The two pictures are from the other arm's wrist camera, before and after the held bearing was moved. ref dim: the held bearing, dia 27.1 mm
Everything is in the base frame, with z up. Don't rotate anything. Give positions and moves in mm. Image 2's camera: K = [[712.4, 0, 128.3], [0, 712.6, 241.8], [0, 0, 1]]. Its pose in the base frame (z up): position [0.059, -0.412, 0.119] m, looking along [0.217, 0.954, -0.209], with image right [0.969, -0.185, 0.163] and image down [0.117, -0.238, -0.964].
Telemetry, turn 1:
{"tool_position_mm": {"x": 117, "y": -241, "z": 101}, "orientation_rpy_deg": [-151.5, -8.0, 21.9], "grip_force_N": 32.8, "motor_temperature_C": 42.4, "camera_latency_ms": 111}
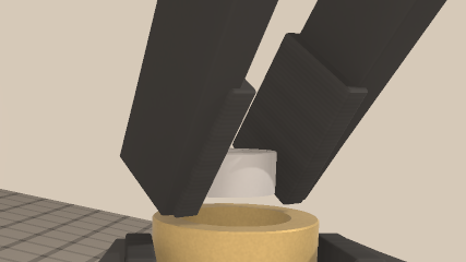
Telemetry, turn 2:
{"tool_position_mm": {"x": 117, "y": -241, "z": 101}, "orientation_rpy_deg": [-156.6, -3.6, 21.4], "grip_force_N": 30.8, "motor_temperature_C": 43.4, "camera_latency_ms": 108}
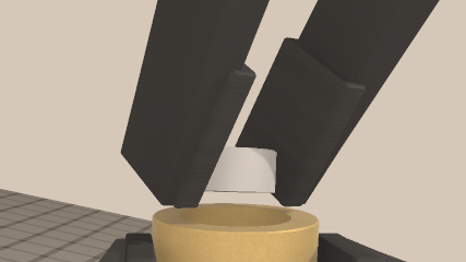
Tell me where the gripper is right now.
{"x": 117, "y": -241, "z": 101}

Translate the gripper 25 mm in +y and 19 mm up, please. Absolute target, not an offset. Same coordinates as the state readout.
{"x": 117, "y": -216, "z": 120}

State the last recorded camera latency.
108 ms
